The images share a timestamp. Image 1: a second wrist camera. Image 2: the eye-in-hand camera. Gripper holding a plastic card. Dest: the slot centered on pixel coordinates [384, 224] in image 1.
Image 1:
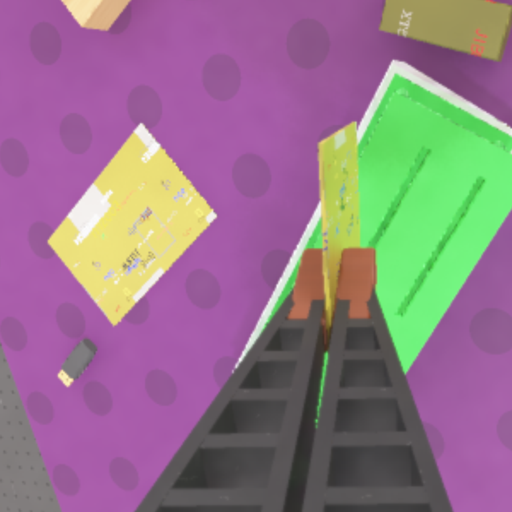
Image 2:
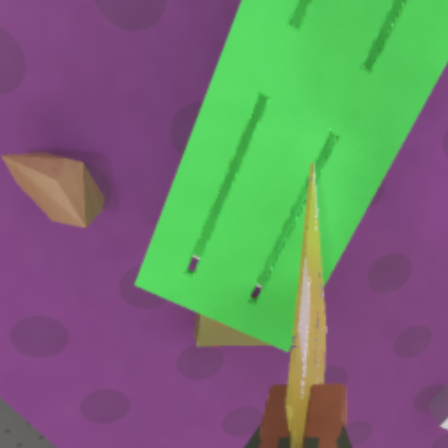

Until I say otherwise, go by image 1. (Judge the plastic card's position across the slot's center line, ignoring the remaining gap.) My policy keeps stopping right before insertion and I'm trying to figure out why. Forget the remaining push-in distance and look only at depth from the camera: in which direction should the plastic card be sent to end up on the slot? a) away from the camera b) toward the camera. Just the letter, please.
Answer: a
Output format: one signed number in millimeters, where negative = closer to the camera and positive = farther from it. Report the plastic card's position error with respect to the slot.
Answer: -5.6
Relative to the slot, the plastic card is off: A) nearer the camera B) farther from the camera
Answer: A
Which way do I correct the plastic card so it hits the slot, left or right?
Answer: right
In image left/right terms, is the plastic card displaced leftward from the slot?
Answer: Yes
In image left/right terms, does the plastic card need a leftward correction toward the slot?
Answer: No
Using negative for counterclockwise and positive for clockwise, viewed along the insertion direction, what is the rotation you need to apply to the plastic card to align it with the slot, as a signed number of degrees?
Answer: +29.2°
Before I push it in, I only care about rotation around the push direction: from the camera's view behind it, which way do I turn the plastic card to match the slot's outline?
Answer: Clockwise
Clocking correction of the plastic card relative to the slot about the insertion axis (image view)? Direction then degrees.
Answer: CW 29.2 deg
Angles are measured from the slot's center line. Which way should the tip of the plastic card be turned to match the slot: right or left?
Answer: Left
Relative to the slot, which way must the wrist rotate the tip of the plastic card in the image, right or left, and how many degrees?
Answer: Left, 1.5 degrees
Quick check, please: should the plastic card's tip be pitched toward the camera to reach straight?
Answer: Yes
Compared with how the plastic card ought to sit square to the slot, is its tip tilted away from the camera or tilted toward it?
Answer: Away from the camera
